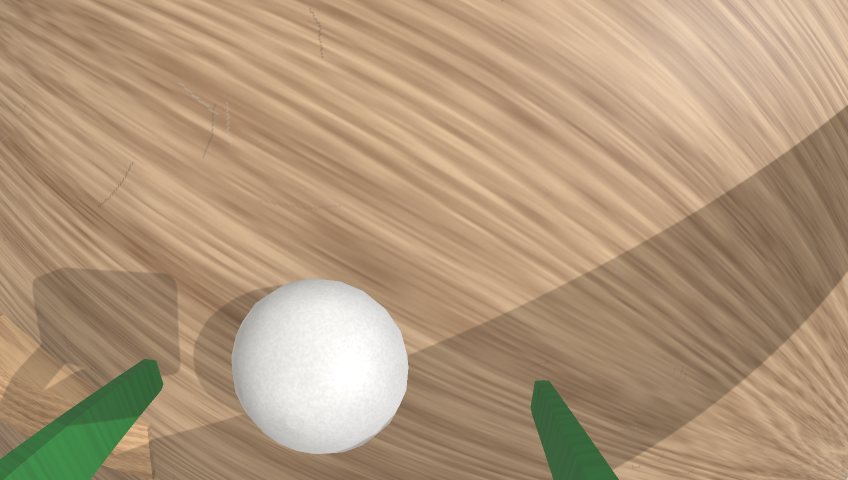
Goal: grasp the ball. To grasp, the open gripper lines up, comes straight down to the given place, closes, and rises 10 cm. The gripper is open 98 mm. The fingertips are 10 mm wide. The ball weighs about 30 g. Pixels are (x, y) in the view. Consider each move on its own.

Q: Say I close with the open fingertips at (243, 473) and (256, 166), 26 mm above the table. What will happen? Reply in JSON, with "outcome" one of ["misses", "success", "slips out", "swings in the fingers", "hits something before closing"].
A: {"outcome": "slips out"}

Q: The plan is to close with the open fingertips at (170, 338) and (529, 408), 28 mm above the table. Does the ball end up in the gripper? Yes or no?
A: Yes

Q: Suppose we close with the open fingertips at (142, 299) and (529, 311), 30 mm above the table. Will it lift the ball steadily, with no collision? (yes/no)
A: no
